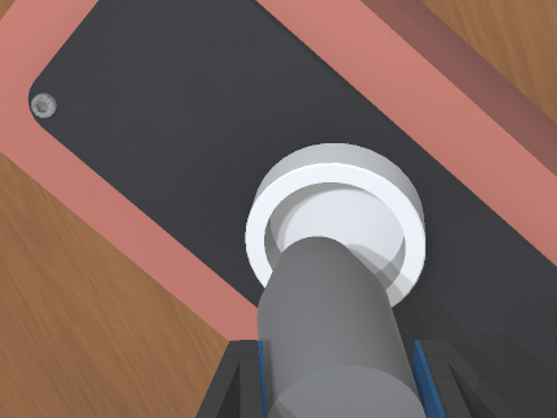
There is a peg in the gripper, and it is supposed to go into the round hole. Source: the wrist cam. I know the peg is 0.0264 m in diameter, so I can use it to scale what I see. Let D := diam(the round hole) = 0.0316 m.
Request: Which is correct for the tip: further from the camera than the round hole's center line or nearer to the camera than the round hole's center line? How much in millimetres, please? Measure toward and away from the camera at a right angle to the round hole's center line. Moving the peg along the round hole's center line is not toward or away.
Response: 1.6 mm further
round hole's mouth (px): (333, 246)
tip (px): (315, 272)
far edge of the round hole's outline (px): (324, 305)
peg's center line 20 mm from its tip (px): (326, 327)
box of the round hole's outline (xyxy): [264, 182, 405, 306]
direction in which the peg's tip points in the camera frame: [0.00, -0.35, 0.94]
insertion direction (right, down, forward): [0.18, -0.34, 0.92]
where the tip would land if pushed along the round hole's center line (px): (319, 250)
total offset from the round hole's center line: 3.4 mm
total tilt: 10°
